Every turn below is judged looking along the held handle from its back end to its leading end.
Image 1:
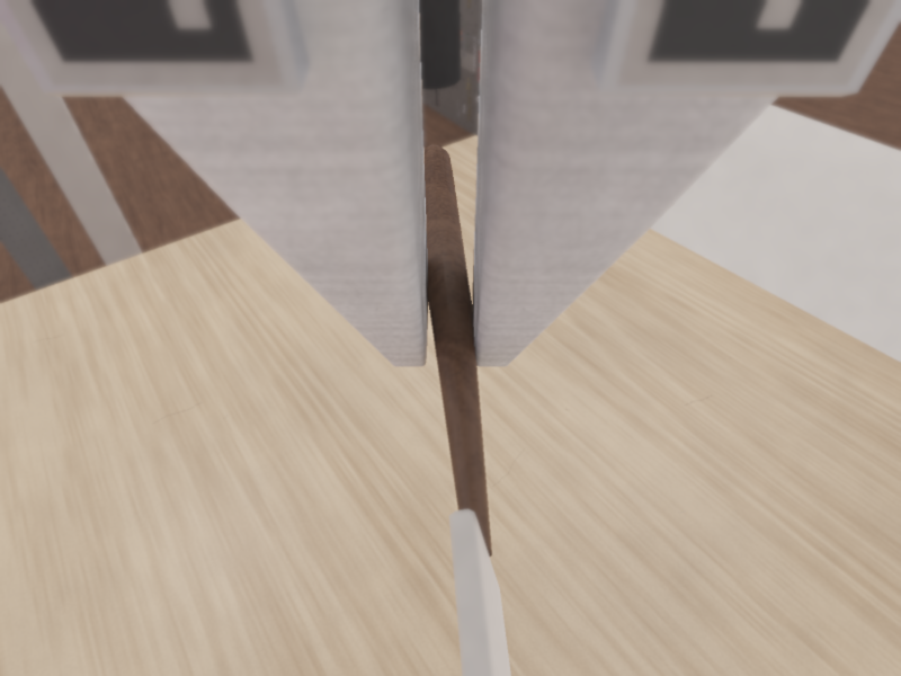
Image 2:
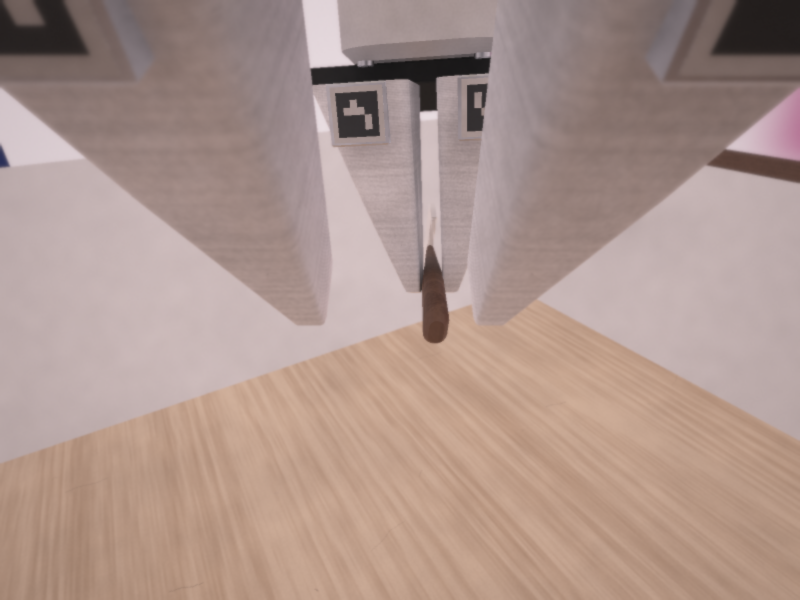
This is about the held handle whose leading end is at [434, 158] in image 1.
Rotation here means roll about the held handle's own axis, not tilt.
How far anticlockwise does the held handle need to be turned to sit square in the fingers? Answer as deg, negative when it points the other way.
-9
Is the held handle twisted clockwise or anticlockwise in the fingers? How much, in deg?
Anticlockwise, 9 degrees
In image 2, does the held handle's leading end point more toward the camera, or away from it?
Toward
